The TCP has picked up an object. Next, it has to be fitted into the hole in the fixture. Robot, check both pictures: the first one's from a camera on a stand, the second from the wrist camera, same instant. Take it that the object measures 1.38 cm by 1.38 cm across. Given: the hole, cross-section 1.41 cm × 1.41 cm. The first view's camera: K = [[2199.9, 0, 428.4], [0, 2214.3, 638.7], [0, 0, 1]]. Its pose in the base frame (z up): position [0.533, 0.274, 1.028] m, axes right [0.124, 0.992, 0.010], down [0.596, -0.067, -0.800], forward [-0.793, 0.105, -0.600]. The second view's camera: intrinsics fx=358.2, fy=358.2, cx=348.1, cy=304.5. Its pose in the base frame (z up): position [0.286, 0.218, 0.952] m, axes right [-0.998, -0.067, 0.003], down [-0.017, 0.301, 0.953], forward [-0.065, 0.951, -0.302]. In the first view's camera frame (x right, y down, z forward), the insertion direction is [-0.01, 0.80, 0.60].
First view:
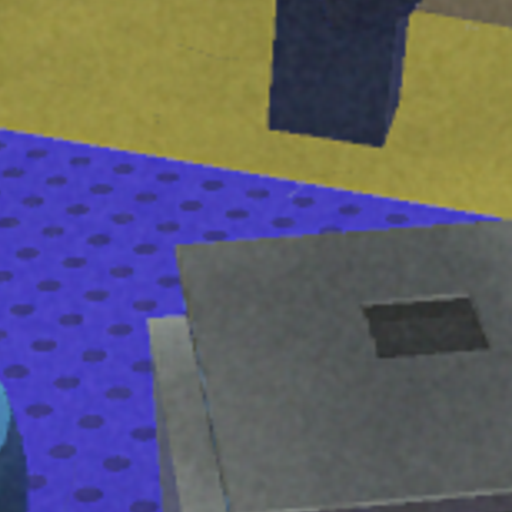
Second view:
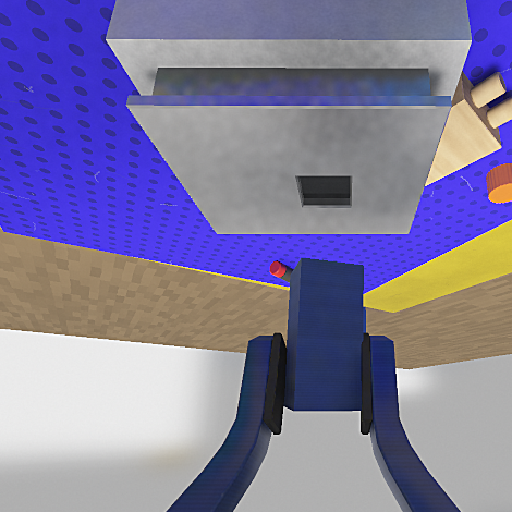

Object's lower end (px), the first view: [334, 115]
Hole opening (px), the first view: [425, 324]
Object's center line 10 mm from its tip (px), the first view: [342, 34]
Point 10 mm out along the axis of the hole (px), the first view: [426, 253]
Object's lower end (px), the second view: [325, 270]
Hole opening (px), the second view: [325, 193]
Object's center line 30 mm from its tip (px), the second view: [320, 405]
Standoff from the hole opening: 29 mm
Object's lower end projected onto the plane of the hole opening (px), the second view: [326, 166]
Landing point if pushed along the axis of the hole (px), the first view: [338, 327]
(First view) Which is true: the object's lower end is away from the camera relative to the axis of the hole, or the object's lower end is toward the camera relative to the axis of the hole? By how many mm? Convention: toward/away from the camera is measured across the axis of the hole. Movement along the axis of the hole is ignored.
Toward, 1 mm
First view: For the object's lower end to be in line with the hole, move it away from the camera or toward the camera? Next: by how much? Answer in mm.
Away, 1 mm
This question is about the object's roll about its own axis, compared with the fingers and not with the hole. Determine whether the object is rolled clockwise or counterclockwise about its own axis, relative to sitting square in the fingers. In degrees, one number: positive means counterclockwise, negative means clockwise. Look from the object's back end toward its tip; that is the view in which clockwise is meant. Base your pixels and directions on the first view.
-18
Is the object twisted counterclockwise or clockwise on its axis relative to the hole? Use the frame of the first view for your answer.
Clockwise
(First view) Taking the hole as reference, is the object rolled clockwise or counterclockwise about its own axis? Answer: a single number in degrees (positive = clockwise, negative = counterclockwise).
18
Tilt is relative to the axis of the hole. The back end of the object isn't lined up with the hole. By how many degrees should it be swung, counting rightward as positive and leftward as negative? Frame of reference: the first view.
-6°
